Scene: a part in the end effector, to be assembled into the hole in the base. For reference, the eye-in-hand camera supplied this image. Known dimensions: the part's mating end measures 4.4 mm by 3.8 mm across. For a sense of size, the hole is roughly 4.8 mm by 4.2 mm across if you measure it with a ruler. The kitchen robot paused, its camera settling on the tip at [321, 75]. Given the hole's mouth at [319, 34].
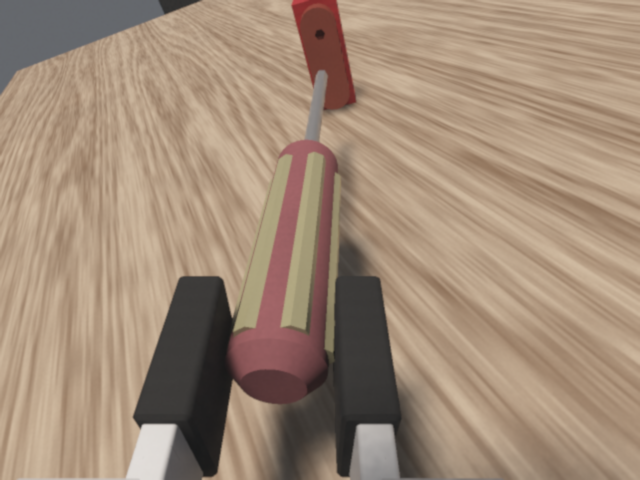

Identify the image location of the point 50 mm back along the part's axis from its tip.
[312, 135]
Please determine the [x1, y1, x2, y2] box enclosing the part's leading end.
[316, 70, 327, 80]
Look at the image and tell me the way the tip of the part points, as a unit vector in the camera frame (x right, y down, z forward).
[0.06, -0.66, 0.75]
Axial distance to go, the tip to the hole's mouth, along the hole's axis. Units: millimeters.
41 mm
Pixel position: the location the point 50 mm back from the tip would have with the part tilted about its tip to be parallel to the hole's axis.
[318, 137]
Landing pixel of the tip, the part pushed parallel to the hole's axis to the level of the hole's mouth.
[323, 42]
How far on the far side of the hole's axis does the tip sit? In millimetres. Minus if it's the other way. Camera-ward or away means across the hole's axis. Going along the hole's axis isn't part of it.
3
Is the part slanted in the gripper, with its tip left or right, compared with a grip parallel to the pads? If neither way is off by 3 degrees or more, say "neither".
right
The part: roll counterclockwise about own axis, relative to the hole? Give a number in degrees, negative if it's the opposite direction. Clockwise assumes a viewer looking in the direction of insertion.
-14.5
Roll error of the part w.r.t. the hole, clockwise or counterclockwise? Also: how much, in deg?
clockwise, 14.5 degrees
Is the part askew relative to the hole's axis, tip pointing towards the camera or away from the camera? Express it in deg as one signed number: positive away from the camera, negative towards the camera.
0.5
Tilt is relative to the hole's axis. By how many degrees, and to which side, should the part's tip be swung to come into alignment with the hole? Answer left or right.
2.0 degrees, left
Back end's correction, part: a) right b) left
a
